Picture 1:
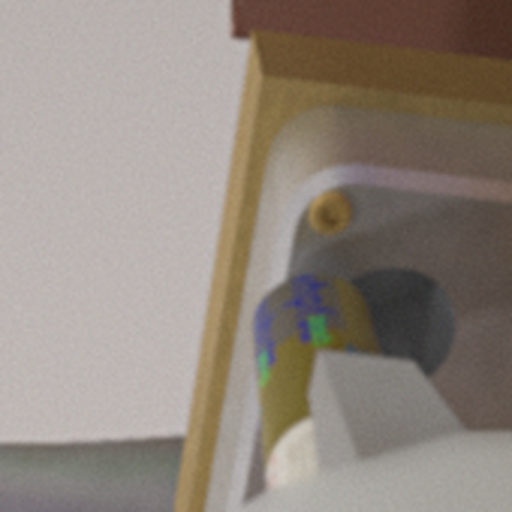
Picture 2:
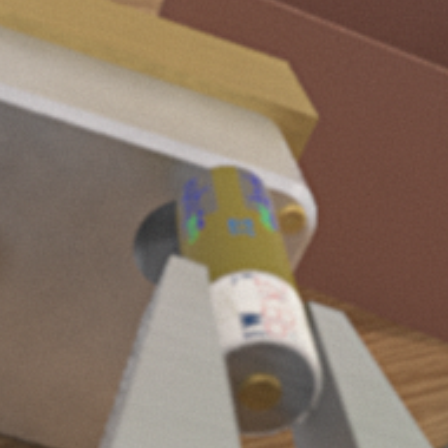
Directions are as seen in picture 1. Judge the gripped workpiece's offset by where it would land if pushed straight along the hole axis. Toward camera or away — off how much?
5.7 mm toward the camera.
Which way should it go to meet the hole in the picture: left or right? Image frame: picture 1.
Right
